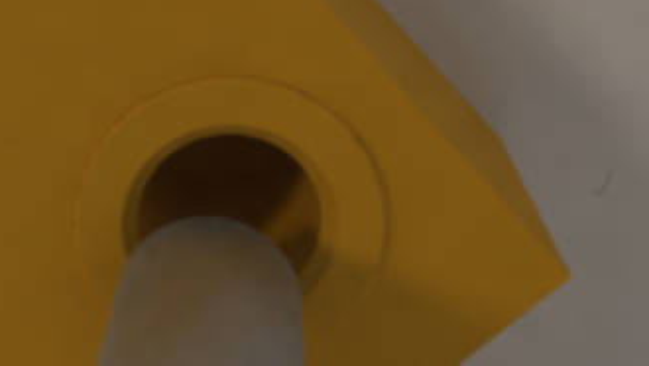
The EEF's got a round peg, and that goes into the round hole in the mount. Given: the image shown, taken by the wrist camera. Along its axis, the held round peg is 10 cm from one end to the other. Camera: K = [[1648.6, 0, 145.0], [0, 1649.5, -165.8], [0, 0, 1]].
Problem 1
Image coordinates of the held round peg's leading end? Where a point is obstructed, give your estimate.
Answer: [209, 301]

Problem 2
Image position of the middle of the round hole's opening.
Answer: [229, 226]

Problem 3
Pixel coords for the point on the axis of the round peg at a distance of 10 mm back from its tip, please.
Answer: [205, 331]

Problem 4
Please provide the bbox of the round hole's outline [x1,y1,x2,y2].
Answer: [137, 140, 322, 311]

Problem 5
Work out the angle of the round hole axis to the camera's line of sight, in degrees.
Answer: 26°

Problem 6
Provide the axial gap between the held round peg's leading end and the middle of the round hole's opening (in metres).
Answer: 0.0040 m

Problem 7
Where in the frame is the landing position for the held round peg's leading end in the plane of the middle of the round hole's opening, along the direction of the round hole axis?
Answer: [208, 286]

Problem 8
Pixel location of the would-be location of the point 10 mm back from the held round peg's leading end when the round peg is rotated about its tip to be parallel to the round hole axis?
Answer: [211, 342]

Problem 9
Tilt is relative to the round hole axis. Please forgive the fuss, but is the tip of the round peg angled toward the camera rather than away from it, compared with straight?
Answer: No

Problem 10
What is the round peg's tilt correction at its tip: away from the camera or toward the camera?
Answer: The tip needs 8° toward the camera.

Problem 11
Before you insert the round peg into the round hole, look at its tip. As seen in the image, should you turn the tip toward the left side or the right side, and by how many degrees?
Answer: The left side, 3 degrees

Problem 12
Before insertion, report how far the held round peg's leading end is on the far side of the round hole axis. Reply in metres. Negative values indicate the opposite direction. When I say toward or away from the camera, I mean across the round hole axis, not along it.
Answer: +0.0080

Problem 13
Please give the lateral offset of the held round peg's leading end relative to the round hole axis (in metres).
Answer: 0.0086 m

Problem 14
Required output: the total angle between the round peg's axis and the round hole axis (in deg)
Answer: 9°
